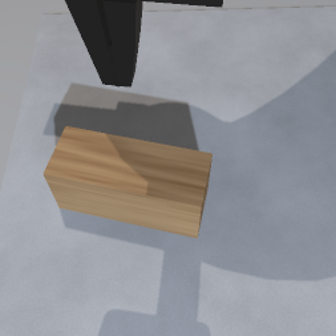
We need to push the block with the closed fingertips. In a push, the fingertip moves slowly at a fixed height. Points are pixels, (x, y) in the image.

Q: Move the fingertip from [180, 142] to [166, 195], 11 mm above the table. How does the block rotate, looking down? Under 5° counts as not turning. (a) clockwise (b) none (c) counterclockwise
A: a
